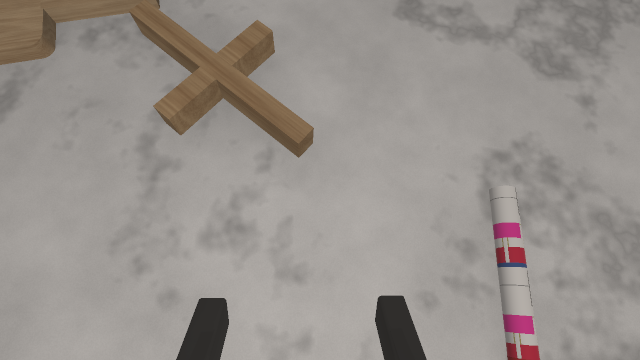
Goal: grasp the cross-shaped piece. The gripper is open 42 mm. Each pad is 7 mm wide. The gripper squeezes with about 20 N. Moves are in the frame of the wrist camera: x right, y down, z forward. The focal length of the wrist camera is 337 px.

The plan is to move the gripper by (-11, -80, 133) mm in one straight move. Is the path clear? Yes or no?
No

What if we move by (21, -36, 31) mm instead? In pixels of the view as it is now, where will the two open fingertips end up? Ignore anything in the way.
(307, 182) and (417, 182)

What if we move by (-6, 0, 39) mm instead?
(239, 271) and (345, 270)

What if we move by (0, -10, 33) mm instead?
(251, 251) and (361, 251)
